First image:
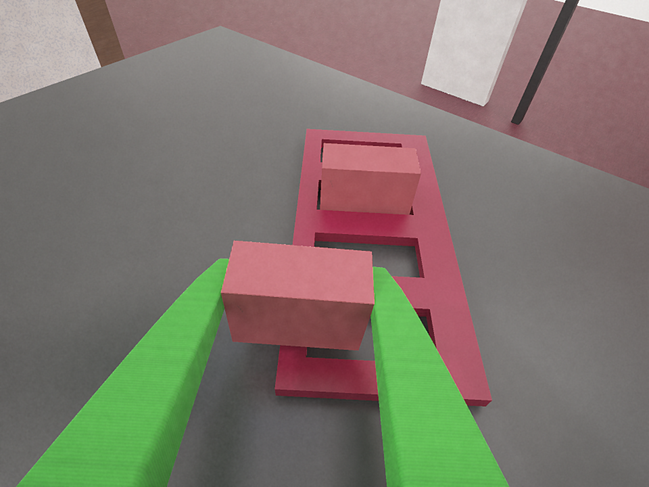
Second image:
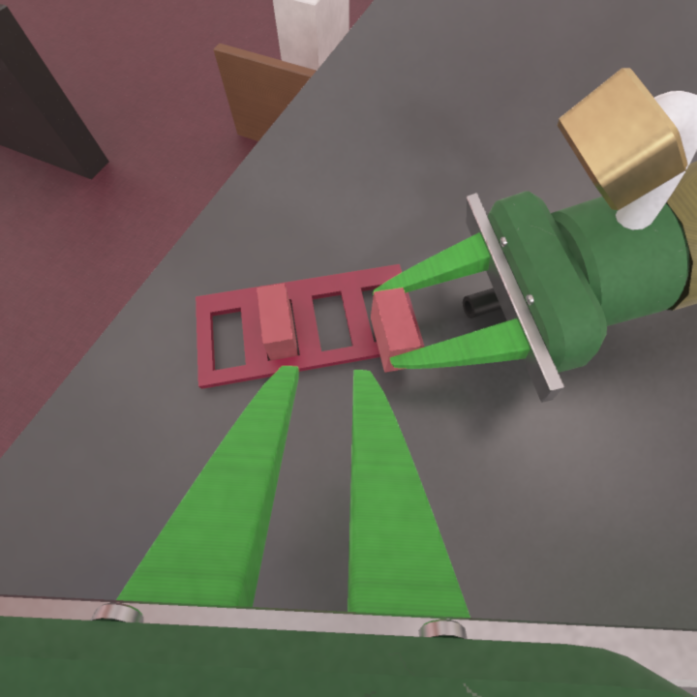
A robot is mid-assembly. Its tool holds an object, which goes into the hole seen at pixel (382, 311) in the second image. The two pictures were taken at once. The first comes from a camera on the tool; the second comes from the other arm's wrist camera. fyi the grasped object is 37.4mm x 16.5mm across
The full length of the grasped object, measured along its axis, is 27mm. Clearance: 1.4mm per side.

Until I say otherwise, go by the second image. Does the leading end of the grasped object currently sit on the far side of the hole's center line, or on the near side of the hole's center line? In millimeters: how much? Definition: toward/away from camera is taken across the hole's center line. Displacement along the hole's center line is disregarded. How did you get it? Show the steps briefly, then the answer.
The second image: bottom at (390, 341), hole at (382, 311)
The first image: bottom at (298, 321), hole at (371, 331)
Let g be the gap along the axis, d the offset away from the second image's camera, and s the offset to the right in the second image
s ≈ 8.6 mm
In the second image it looks -17.0 mm out along the axis: 0.51 g + 0.86 d - 0.03 s = -17.0
In the first image it looks -22.4 mm across the axis (right is positive): 0.99 d - 0.12 s = -22.4
Solving: g = 3.6 mm, d = -21.6 mm
Answer: Near side, 21.6 mm
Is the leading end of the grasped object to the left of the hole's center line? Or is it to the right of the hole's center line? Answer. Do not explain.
Right
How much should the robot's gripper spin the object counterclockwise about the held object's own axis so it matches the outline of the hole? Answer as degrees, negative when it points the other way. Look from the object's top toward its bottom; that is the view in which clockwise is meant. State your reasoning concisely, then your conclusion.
Across its bottom, its midline runs from (377, 344) to (404, 339)
Matched to the hole, that would run from (377, 344) to (404, 339)
So it's rolled about 0°
Answer: 0
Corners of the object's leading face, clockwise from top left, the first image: (242, 294), (357, 302), (358, 350), (232, 341)
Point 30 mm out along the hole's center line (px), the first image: (386, 274)
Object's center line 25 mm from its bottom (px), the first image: (300, 275)
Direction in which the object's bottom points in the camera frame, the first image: [-0.08, 0.64, 0.77]
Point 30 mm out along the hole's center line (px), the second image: (386, 284)
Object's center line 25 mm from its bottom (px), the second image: (396, 319)
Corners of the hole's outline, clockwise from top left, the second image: (360, 287), (389, 282), (405, 336), (374, 342)
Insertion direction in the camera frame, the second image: [0.00, 0.42, 0.91]
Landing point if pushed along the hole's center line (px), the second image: (390, 344)
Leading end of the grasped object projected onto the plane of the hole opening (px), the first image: (298, 327)
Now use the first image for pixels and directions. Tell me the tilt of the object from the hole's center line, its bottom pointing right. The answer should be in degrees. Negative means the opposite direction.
-2
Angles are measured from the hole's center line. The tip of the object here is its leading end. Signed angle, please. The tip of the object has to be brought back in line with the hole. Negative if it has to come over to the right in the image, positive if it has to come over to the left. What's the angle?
-2°
